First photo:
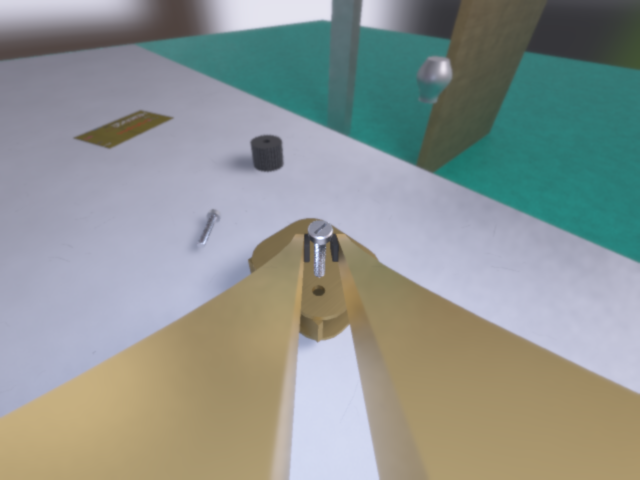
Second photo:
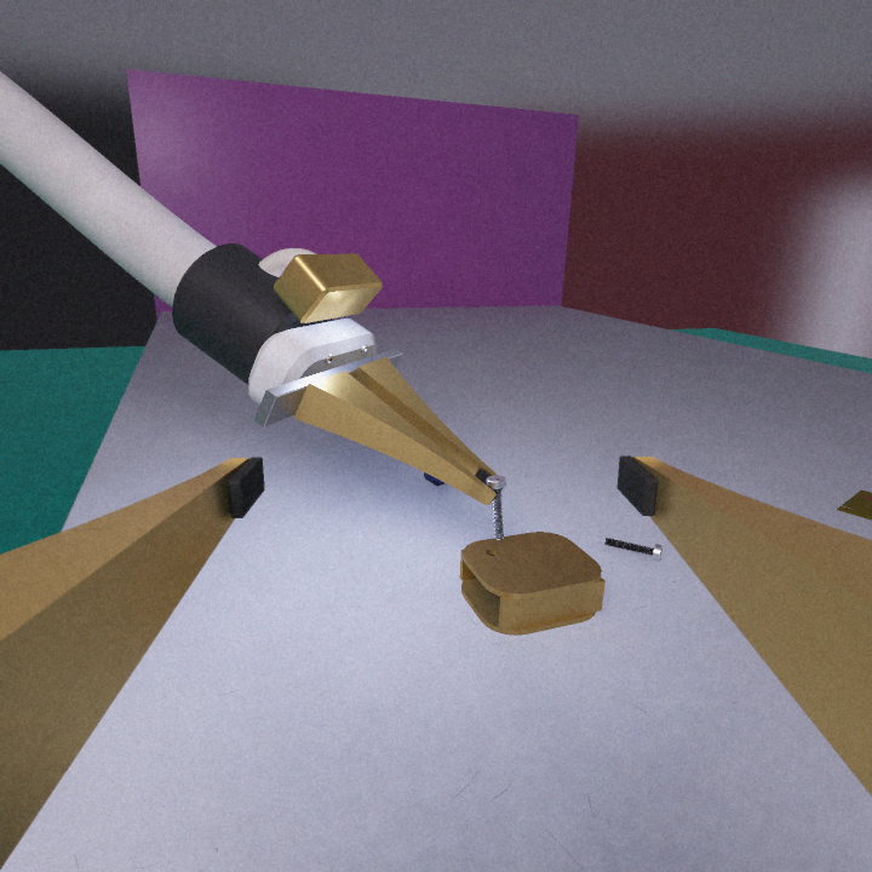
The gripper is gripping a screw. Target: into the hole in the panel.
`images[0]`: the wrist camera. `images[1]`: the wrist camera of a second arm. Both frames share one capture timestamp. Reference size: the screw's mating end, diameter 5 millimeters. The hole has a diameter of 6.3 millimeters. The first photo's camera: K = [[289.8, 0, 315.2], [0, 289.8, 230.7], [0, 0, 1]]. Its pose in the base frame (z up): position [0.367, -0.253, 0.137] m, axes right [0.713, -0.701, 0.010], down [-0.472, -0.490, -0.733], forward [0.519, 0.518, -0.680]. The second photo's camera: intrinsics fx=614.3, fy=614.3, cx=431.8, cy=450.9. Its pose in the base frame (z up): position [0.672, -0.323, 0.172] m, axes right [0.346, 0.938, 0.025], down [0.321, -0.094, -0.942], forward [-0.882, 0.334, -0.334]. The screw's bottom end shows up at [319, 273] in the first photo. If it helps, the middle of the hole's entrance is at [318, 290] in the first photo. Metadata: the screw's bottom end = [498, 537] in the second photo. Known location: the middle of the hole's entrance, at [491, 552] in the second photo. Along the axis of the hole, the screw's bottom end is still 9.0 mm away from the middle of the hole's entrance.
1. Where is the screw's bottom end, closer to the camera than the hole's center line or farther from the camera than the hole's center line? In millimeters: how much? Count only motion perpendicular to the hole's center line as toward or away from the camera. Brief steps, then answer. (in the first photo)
The first photo: lower end at [319, 273], hole at [318, 290]
The second photo: lower end at [498, 537], hole at [491, 552]
Let g be the gap along the axis, d the offset away from the first photo's camera, and s the offset to the right in the first photo
s ≈ 0.1 mm
In the first photo it looks 7.9 mm out along the axis: 0.58 g + 0.81 d = 7.9
In the second photo it looks 7.4 mm out along the axis: 0.88 g - 0.16 d - 0.45 s = 7.4
Solving: g = 9.1 mm, d = 3.3 mm
So: Farther, 3.3 mm

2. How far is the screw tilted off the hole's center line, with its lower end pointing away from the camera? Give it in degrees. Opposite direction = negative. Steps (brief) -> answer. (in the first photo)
Lower end at [319, 273]
30 mm back along its center line: [320, 231]
If it were straight, that would be at [320, 224]
The difference has a component of 5.9 px closer to the camera
At about 1.73 px/mm, that's 5.9 / 1.73 = 3.4 mm
Its top leans asin(3.4 / 30) = 7° that way, so its lower end points farther from the camera
So: 7

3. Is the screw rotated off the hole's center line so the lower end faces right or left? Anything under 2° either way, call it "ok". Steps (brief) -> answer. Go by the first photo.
Lower end at [319, 273]
30 mm back along its center line: [320, 231]
If it were straight, that would be at [320, 224]
The difference has a component of 0.1 px left
At about 2.57 px/mm, that's 0.1 / 2.57 = 0.0 mm
Its top leans asin(0.0 / 30) = 0° that way
So: ok

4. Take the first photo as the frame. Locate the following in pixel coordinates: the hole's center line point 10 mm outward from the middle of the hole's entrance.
[319, 277]

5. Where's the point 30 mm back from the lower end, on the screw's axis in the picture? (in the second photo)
[495, 480]

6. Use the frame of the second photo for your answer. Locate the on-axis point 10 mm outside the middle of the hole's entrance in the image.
[492, 534]

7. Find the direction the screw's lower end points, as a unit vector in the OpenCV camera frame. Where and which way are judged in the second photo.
[0.08, 0.96, 0.28]

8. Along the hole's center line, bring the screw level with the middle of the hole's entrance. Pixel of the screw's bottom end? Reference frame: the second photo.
[497, 554]

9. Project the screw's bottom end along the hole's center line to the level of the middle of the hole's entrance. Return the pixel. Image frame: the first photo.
[318, 285]

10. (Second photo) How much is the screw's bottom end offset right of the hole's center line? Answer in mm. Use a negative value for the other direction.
3.1

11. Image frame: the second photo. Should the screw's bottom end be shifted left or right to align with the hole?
Left
